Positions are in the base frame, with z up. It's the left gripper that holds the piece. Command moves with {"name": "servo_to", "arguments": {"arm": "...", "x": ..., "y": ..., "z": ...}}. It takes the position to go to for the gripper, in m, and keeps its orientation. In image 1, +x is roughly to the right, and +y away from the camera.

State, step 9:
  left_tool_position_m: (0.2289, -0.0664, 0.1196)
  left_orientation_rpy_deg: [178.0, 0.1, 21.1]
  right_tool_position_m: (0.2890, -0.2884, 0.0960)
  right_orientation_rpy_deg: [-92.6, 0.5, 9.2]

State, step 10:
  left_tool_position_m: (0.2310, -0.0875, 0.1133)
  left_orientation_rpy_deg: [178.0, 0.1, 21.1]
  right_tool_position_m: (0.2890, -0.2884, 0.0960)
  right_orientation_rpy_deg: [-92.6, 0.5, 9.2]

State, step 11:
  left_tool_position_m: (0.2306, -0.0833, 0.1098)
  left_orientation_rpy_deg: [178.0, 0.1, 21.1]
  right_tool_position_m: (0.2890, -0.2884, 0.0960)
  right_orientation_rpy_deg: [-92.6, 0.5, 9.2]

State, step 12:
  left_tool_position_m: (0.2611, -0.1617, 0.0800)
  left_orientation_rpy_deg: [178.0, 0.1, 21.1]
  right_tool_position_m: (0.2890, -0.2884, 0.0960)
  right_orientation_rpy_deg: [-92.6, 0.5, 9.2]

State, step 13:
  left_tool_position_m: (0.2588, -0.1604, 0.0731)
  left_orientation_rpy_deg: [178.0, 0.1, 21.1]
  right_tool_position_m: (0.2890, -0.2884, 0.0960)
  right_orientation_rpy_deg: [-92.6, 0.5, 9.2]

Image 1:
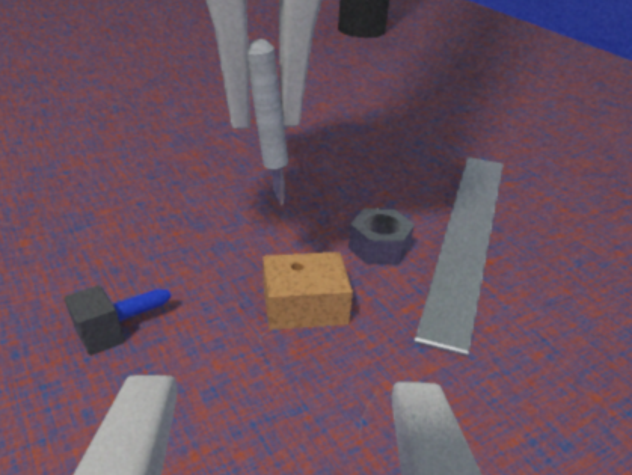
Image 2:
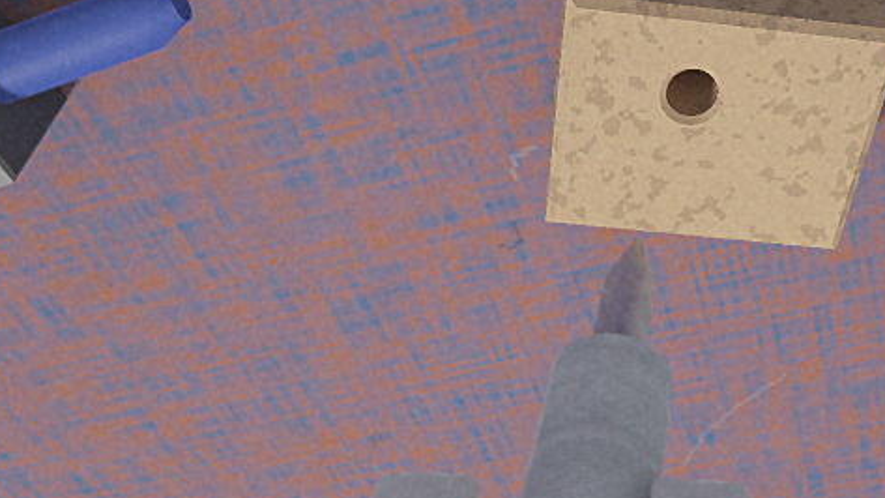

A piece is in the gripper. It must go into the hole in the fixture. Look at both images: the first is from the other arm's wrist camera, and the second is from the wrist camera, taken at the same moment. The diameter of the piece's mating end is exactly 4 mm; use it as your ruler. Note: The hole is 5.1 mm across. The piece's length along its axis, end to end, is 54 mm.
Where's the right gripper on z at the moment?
0.0960
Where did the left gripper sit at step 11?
(0.2306, -0.0833, 0.1098)
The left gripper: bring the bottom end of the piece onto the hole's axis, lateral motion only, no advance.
{"name": "servo_to", "arguments": {"arm": "left", "x": 0.2651, "y": -0.1600, "z": 0.0731}}
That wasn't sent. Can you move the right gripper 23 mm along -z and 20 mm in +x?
{"name": "servo_to", "arguments": {"arm": "right", "x": 0.3090, "y": -0.2884, "z": 0.0730}}
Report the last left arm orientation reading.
[178.0, 0.1, 21.1]
